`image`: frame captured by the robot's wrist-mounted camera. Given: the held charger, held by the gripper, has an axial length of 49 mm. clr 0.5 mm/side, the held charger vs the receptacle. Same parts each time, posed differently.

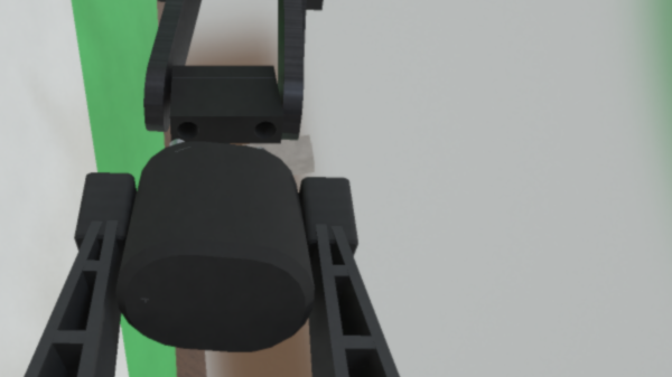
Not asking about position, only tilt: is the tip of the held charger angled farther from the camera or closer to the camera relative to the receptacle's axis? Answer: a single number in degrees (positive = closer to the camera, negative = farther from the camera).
-7.2

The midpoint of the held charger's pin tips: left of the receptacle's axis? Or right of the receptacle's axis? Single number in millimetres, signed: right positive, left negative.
-2.2

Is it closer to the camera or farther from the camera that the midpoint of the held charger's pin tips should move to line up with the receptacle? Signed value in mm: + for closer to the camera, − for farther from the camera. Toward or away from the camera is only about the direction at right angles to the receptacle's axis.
0.2

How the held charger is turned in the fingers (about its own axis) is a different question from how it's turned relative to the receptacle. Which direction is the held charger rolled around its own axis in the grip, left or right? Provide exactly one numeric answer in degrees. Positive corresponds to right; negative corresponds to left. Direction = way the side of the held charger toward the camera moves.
4.8

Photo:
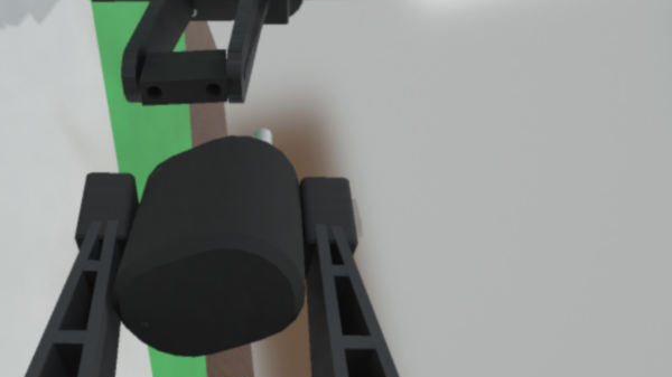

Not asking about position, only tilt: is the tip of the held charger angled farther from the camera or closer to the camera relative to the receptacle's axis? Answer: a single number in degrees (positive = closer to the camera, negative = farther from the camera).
0.4

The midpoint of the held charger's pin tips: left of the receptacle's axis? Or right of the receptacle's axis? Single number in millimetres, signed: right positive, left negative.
12.7

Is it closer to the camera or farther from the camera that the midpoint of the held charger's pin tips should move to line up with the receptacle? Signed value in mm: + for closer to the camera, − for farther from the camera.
-12.2

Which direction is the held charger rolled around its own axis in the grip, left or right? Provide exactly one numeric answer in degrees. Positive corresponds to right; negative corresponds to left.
-28.4

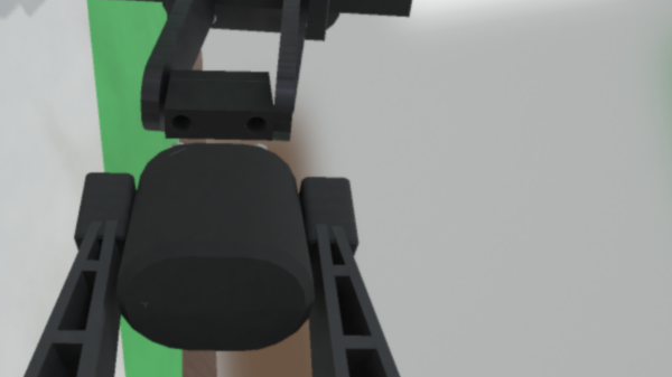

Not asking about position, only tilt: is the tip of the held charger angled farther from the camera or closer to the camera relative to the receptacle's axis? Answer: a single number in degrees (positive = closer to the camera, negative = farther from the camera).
0.0

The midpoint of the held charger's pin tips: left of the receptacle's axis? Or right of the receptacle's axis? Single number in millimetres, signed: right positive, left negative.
0.0

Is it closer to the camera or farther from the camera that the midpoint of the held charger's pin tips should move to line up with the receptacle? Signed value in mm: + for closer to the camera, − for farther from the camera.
0.0

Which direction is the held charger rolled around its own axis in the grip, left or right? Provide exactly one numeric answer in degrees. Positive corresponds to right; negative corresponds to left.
0.0

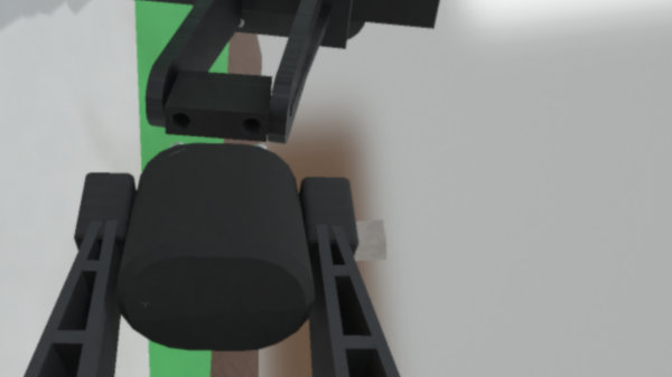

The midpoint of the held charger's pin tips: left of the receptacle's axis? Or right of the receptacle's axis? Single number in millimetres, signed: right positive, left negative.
2.1

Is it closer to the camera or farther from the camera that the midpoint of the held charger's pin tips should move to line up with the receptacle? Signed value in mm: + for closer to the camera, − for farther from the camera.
-4.5

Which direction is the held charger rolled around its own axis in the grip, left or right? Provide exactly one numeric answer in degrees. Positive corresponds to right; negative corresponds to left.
0.0

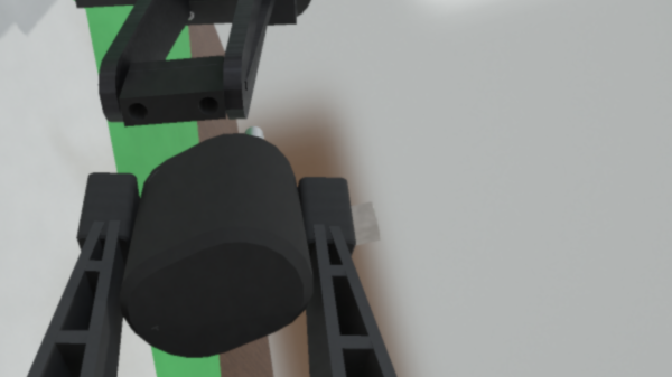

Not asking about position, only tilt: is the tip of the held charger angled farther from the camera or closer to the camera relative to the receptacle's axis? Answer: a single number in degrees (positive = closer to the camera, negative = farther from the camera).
-0.6

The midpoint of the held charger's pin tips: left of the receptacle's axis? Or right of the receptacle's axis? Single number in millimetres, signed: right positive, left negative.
12.3

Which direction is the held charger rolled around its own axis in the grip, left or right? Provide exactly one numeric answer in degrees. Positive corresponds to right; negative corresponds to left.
-31.8

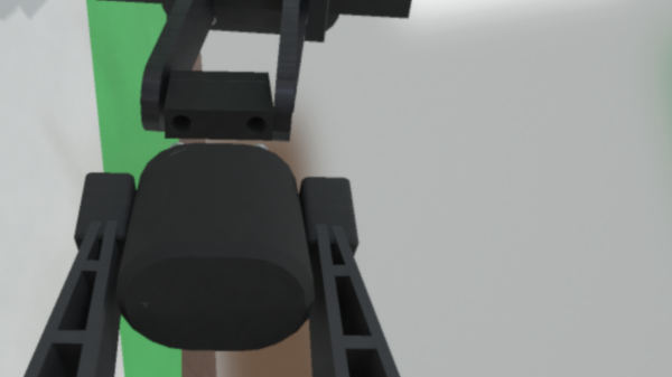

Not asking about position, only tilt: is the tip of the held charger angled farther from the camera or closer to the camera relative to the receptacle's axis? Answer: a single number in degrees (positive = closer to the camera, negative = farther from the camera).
0.3

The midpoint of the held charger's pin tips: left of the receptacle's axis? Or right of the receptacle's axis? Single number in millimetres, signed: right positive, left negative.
0.0

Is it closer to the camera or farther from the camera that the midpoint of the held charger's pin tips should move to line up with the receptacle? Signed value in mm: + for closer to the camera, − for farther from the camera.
0.0

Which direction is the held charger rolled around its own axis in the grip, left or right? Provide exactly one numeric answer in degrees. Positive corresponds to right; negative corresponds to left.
0.0

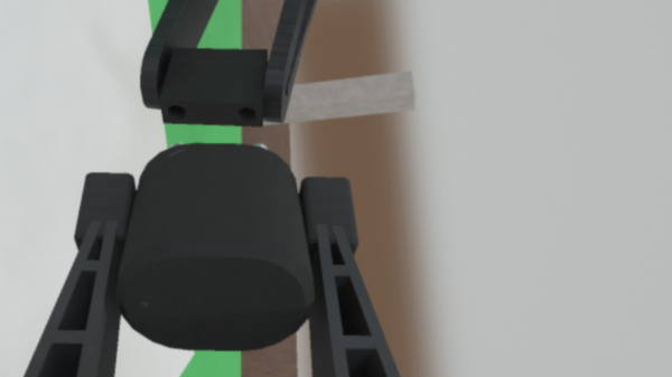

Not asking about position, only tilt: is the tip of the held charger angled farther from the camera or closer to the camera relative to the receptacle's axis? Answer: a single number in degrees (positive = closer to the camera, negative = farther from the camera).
-14.6

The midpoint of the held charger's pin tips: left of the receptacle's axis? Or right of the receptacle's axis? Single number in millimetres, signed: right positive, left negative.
3.3

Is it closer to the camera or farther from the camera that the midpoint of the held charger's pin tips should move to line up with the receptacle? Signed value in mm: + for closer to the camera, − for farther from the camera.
-7.7

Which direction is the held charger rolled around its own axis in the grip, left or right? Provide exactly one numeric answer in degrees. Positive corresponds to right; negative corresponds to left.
-0.3

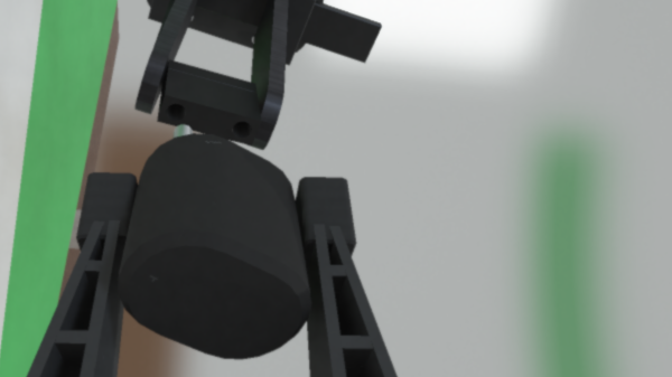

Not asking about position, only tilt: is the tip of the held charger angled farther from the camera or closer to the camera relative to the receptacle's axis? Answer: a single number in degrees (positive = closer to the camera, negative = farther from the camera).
0.0

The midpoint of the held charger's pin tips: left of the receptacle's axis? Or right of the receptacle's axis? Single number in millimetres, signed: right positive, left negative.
2.2

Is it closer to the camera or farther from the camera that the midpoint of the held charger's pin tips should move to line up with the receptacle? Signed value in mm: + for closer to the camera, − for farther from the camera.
-5.8

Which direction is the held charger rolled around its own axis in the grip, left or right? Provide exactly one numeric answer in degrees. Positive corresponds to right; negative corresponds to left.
29.9
